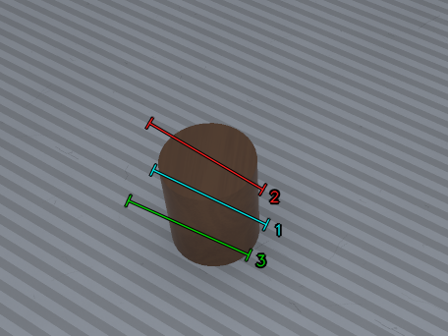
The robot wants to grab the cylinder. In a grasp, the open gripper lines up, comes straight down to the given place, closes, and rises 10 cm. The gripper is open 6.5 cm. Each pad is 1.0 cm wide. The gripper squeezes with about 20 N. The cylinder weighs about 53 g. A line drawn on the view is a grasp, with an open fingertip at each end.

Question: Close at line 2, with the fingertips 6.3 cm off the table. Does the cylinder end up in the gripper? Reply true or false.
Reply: false
